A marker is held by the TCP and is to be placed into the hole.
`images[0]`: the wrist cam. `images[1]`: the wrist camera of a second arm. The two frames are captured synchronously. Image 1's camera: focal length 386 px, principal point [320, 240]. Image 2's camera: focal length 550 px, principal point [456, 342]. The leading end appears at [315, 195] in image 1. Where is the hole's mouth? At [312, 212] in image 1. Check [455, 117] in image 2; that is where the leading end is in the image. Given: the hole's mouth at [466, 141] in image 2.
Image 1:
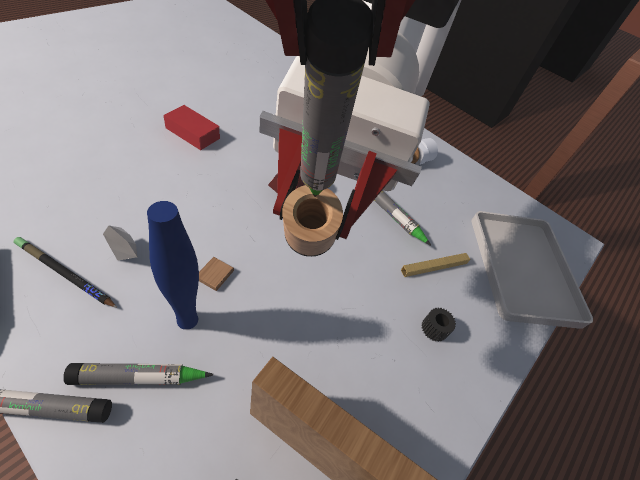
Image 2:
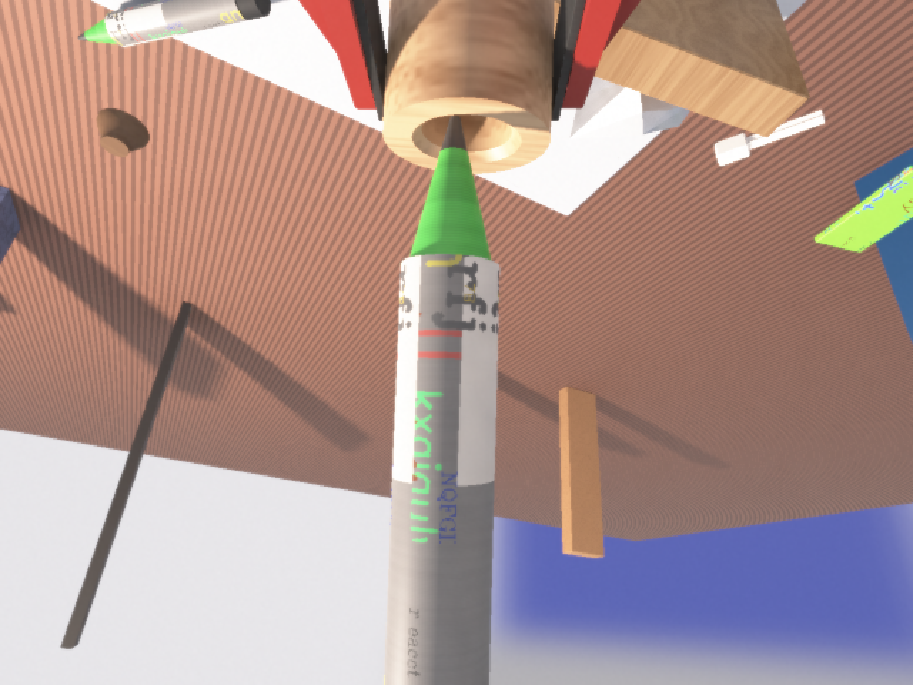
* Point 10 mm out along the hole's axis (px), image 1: [313, 205]
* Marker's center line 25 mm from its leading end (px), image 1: [318, 174]
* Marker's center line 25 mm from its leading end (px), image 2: [450, 263]
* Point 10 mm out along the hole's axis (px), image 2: [464, 193]
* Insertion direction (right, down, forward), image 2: [0.04, -1.00, 0.08]
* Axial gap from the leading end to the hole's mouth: 0.2 mm
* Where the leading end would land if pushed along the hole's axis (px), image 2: [455, 116]
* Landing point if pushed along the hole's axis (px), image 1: [315, 195]
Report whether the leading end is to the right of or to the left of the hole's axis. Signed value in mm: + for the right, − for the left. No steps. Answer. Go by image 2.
-2.1
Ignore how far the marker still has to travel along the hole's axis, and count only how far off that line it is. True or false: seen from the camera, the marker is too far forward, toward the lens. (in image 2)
True
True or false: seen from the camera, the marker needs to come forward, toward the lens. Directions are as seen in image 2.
False
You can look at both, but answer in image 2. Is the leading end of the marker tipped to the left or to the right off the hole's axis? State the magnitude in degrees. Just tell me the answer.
0.6° left
